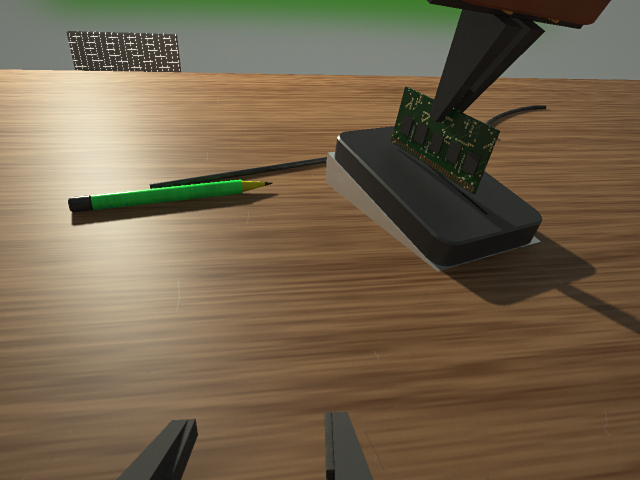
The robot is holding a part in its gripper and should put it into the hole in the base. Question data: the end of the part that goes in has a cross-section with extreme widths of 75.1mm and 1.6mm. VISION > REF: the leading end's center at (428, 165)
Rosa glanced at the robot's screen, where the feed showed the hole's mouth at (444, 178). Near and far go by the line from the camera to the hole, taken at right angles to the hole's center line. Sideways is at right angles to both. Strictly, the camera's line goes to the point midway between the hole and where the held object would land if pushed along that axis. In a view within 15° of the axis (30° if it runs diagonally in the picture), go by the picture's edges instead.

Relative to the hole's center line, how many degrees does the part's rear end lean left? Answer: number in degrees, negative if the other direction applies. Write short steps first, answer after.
Leading end at (428, 165)
20 mm back along its center line: (439, 133)
If it were straight, that would be at (438, 135)
The difference has a component of 0.1 px right
At about 1.76 px/mm, that's 0.1 / 1.76 = 0.1 mm
Its rear end leans asin(0.1 / 20) = 0° that way
Final answer: 0
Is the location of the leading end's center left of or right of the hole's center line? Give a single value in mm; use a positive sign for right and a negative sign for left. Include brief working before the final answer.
Leading end at (428, 165), hole at (444, 178)
Gap along the axis ≈ 5.0 mm
Pushed straight in, it lands at (426, 172)
Its miss has a component of 18.8 px left
Scale that way ≈ 1.68 px/mm
Offset = 18.8 / 1.68 = 11.2 mm
Final answer: -11.2
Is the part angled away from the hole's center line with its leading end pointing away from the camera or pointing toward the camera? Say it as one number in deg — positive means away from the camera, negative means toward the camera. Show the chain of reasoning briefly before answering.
If it were straight, the part would be seen about 63° from end-on
It's seen about 71° from end-on
Its rear end leans 71 - 63 = 8° away from the camera, so its leading end points toward the camera
Final answer: -8
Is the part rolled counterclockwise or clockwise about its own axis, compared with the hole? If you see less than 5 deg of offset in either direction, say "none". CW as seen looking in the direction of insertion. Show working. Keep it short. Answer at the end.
Across its leading end, its midline runs from (392, 142) to (472, 193)
Matched to the hole, that would run from (395, 142) to (469, 193)
So it's rolled about 3° counterclockwise
Final answer: none
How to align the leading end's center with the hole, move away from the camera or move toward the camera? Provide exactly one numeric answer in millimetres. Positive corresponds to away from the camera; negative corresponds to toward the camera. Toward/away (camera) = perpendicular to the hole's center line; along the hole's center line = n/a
-0.6
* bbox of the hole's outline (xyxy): [408, 148, 487, 213]
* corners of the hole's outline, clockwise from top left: (408, 149), (411, 148), (487, 213), (484, 213)
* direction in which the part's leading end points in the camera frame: [-0.17, 0.83, 0.53]
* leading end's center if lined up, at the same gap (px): (446, 171)
